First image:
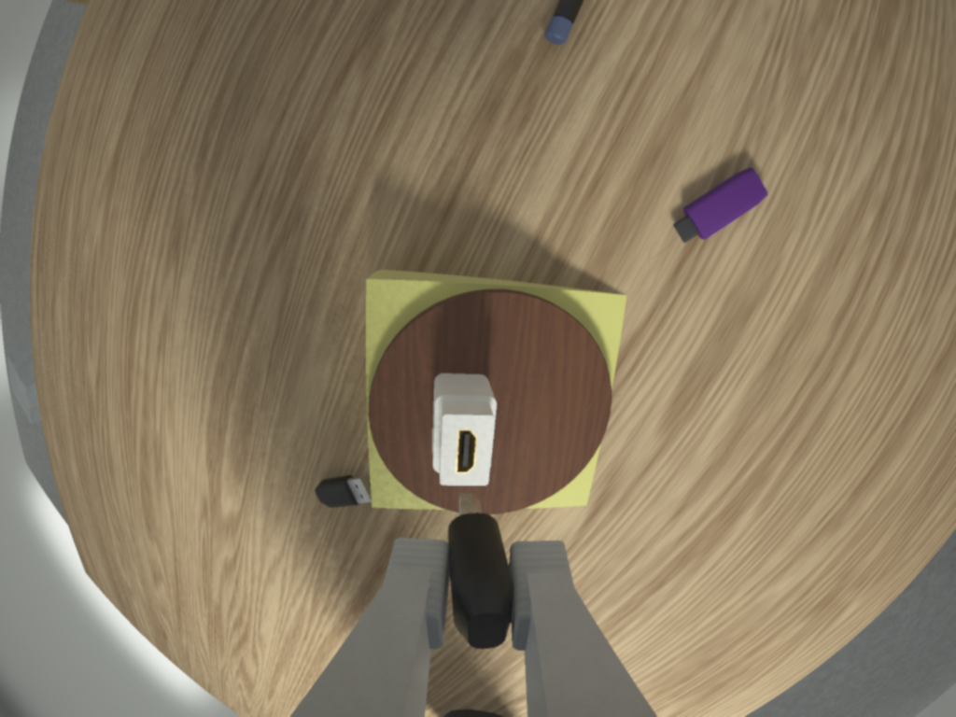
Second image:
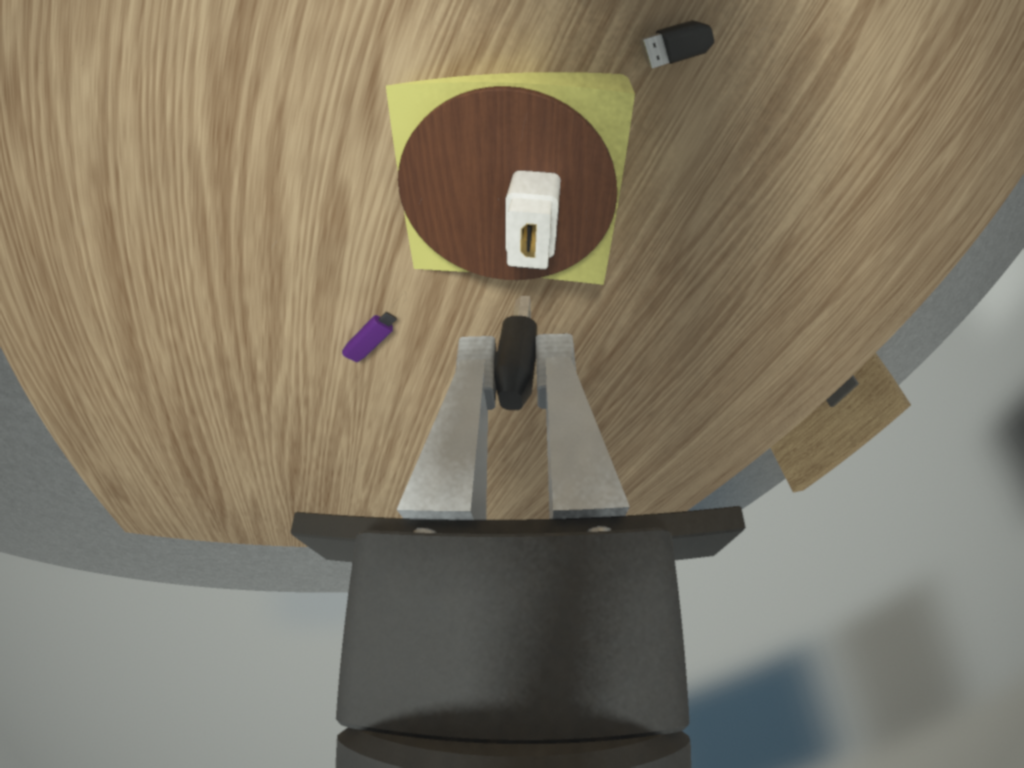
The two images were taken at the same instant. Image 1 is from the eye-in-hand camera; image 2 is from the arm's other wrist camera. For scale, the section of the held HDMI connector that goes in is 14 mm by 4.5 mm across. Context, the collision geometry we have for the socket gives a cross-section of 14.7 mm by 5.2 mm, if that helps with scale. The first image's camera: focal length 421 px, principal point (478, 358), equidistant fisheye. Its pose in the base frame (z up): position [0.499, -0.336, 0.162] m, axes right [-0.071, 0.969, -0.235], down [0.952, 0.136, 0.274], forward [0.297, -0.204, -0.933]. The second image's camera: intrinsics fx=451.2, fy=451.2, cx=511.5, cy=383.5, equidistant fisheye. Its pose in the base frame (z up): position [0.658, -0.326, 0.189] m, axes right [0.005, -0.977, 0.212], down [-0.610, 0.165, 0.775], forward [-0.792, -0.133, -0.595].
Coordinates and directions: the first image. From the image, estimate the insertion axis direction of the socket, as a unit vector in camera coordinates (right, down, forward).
[-0.11, -0.30, 0.95]
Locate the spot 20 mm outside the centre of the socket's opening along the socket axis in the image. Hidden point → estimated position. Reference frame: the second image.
(522, 273)
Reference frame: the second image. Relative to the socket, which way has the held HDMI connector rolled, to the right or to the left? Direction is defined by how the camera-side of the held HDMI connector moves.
Left
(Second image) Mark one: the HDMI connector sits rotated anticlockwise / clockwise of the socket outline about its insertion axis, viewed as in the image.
anticlockwise
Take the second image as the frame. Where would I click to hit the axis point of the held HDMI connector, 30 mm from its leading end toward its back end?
(512, 390)
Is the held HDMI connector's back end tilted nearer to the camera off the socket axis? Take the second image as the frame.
No
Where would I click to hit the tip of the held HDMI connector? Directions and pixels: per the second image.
(523, 311)
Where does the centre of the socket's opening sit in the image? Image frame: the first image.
(466, 451)
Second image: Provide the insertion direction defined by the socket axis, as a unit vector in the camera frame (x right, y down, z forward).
[0.13, -0.79, 0.61]
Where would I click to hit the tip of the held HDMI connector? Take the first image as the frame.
(469, 518)
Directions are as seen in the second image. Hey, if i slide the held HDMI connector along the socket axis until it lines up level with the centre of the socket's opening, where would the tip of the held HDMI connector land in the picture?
(534, 247)
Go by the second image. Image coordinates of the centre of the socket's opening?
(528, 240)
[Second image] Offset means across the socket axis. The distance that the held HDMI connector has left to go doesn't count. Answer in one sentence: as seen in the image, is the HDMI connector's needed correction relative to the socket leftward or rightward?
Its needed correction is leftward.
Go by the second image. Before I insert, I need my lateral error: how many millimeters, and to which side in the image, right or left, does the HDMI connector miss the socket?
2.6 mm, right
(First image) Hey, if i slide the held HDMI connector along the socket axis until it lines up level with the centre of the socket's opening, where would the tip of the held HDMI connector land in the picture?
(459, 443)
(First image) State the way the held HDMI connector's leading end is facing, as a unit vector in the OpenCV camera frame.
[-0.10, -0.24, 0.97]
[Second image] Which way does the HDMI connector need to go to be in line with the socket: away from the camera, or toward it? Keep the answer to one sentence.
It needs to go toward the camera.
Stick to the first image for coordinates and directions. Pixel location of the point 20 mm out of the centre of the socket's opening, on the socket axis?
(472, 490)
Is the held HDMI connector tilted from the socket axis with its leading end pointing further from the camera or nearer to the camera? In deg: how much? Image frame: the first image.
Further, 4°
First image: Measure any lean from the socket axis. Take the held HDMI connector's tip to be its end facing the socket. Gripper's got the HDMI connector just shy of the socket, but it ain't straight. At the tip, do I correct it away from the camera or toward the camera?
Toward
